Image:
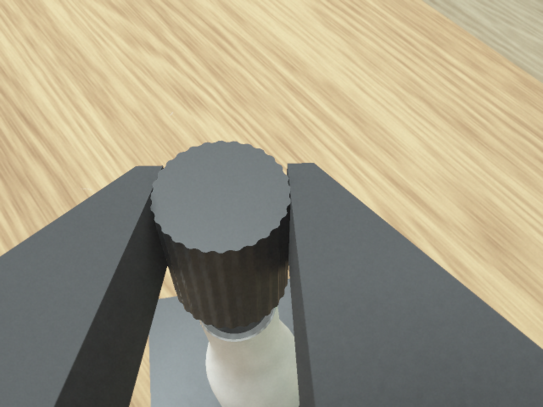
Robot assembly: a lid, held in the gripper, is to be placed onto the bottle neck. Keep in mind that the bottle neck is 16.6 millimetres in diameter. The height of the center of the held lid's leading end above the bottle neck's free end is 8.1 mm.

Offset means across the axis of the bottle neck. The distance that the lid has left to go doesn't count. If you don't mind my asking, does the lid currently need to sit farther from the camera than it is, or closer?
closer
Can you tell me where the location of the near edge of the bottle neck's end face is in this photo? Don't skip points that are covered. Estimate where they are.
[246, 339]
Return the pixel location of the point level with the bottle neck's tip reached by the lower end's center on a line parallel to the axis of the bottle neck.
[235, 291]
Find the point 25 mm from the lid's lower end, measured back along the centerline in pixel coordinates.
[221, 197]
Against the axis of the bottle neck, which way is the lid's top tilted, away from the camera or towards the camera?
Away
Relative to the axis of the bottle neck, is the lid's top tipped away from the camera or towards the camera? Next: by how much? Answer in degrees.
Away, 3.7 degrees
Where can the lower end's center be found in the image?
[231, 275]
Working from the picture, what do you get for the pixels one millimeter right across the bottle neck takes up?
4.9
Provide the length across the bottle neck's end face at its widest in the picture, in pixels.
82 px
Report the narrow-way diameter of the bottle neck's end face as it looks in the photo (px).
75 px
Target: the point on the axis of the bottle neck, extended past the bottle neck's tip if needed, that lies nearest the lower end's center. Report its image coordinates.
[231, 285]
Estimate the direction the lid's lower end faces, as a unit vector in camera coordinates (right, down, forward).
[0.00, 0.59, 0.81]
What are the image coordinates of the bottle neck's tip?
[236, 301]
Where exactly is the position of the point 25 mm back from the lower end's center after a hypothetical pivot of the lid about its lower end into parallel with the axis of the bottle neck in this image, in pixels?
[212, 208]
